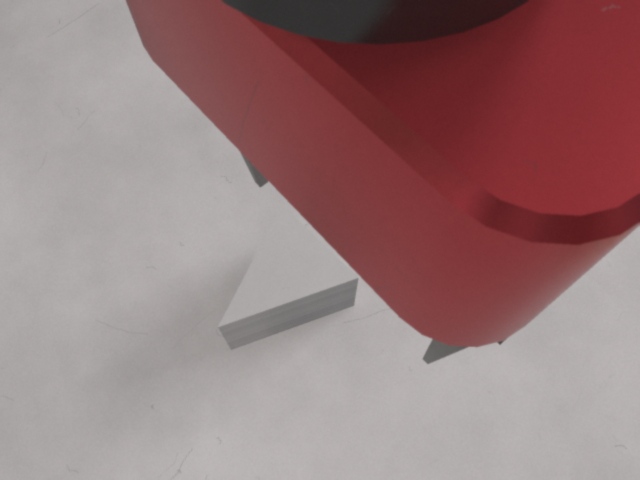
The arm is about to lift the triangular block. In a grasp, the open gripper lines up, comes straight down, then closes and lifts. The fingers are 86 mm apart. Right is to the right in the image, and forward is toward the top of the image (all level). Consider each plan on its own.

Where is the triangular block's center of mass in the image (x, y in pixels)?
(289, 283)

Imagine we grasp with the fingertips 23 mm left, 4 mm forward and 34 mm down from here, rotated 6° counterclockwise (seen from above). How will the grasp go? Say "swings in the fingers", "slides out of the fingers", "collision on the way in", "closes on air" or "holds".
holds

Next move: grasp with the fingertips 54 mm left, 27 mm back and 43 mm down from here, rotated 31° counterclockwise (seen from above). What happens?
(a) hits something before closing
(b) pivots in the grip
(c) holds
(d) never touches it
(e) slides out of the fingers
d

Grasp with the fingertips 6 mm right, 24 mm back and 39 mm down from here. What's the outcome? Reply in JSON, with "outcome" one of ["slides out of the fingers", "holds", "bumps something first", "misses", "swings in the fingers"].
{"outcome": "bumps something first"}
